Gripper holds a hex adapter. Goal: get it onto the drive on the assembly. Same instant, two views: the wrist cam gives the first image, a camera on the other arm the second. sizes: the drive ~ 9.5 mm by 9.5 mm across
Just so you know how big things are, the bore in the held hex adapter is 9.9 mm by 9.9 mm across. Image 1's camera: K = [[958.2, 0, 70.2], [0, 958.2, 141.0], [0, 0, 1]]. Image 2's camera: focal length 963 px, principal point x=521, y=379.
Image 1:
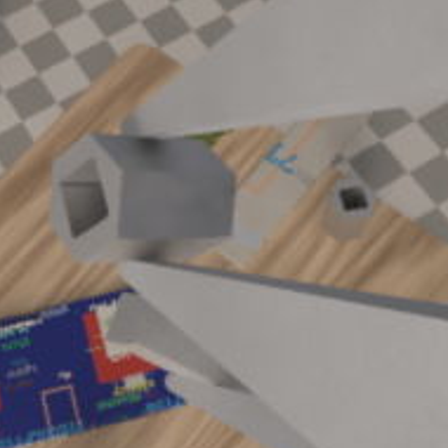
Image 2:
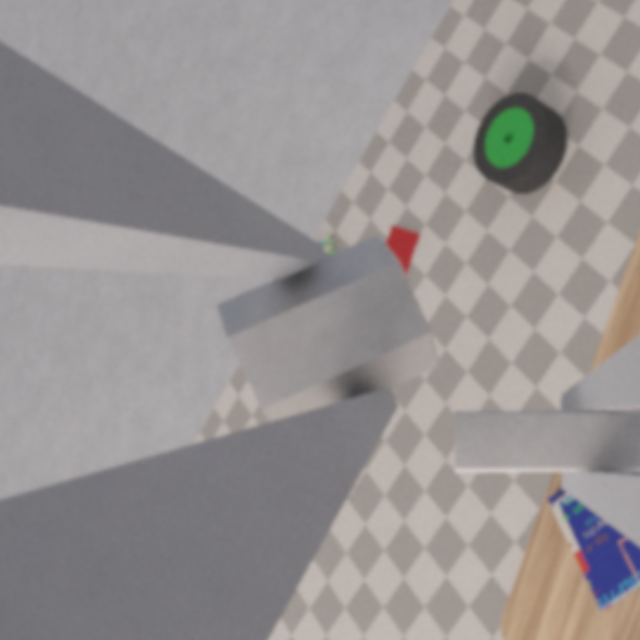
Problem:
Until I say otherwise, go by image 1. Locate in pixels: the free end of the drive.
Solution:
x=127, y=317

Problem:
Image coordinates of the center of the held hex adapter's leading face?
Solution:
x=197, y=199

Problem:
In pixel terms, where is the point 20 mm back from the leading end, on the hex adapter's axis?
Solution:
x=105, y=198

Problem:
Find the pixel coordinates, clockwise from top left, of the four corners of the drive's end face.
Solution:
x=121, y=292, x=150, y=294, x=132, y=344, x=104, y=340

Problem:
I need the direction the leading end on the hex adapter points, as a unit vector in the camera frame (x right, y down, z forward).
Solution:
[0.80, 0.04, 0.59]

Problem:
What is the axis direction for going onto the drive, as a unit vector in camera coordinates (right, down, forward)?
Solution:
[0.79, 0.46, 0.41]

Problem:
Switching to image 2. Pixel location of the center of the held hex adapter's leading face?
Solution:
x=409, y=300

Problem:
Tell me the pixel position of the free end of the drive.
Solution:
x=455, y=441

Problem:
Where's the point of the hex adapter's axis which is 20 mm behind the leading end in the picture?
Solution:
x=278, y=359

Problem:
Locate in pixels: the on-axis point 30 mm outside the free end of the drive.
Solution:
x=265, y=442

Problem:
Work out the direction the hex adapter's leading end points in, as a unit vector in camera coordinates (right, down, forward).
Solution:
[0.89, -0.42, 0.18]

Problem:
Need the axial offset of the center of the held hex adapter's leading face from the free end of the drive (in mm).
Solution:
6 mm

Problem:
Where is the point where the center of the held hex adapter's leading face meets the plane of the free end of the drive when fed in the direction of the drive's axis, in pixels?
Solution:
x=452, y=300

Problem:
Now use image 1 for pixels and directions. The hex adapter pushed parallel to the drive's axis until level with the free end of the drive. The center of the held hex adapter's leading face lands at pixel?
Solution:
x=223, y=214

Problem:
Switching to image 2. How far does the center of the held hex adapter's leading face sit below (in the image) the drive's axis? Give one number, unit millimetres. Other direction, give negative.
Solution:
-21

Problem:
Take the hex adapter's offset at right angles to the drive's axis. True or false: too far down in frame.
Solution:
False

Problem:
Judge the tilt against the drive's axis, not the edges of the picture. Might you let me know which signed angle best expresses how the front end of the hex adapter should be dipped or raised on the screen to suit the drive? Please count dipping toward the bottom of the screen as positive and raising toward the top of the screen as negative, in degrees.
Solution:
+25°

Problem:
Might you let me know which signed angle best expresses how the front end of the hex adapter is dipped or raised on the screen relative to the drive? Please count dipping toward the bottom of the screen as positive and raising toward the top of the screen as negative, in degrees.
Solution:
-25°

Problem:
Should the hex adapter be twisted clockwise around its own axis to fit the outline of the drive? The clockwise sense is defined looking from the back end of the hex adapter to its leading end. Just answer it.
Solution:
yes

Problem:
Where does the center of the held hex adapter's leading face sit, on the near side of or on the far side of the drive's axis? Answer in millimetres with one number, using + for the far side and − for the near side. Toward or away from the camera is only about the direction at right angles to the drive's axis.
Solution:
-16

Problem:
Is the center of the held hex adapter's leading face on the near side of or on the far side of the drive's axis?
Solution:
near side

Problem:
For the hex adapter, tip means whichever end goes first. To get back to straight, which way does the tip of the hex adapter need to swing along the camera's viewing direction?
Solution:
Toward the camera

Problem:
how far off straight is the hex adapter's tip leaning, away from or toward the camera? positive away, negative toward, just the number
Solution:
+9°
